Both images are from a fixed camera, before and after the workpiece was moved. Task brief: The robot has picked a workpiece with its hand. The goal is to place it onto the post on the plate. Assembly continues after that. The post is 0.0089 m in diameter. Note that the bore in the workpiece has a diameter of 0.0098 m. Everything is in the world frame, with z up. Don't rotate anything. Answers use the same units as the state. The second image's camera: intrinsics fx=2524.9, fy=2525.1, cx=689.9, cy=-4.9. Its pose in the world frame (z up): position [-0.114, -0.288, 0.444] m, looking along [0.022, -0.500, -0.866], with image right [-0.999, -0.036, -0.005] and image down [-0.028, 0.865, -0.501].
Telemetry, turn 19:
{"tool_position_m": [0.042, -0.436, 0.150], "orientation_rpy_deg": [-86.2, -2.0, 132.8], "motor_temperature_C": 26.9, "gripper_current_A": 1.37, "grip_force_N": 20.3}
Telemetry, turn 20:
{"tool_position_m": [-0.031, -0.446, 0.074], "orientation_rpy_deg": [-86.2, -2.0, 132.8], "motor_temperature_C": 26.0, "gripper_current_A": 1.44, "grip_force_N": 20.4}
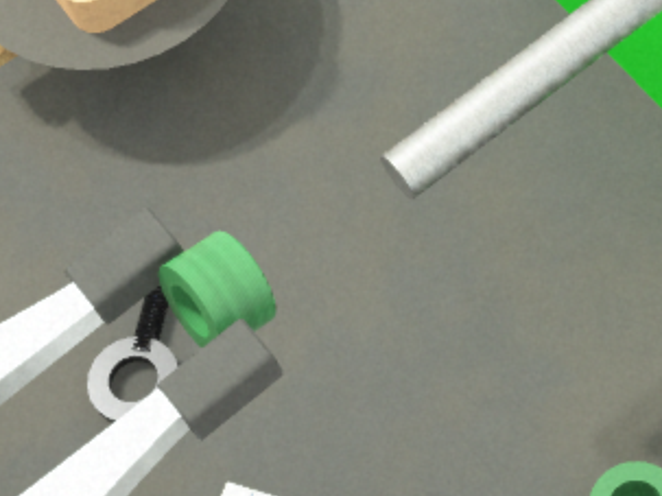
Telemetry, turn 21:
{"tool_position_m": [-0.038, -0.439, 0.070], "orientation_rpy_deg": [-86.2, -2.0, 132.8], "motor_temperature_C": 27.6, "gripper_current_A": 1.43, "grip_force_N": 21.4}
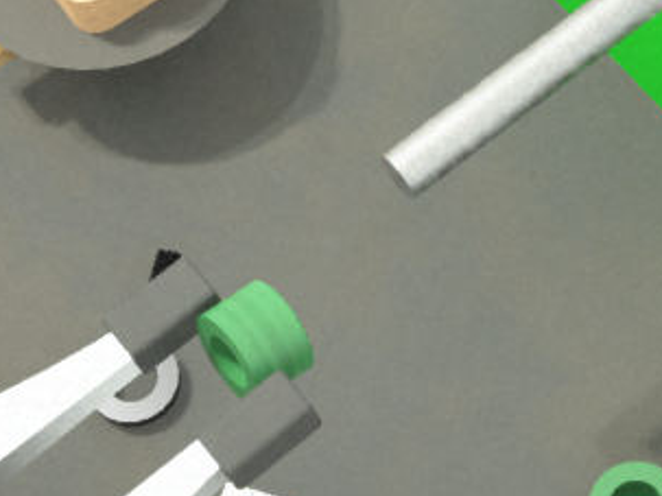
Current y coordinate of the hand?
-0.439

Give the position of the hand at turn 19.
[0.042, -0.436, 0.150]

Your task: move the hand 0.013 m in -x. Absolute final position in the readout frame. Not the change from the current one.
[-0.051, -0.439, 0.070]
